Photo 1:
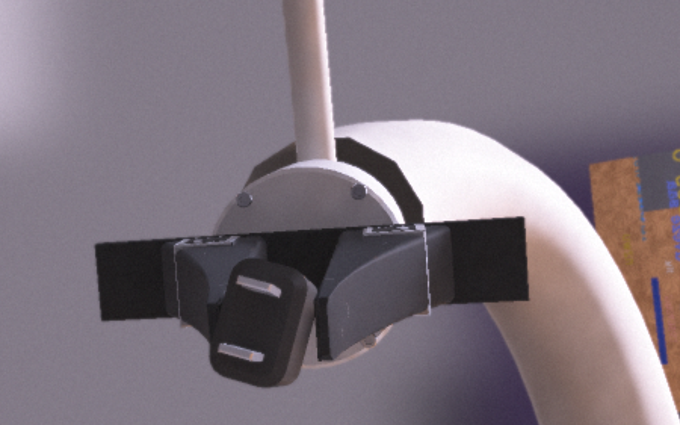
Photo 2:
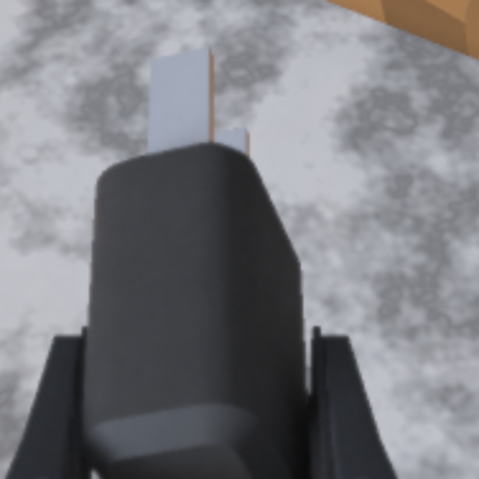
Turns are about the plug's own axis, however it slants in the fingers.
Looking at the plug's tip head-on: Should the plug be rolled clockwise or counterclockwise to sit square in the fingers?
Counterclockwise
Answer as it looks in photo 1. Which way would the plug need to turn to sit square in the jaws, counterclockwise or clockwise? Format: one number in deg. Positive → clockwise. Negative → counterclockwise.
-18
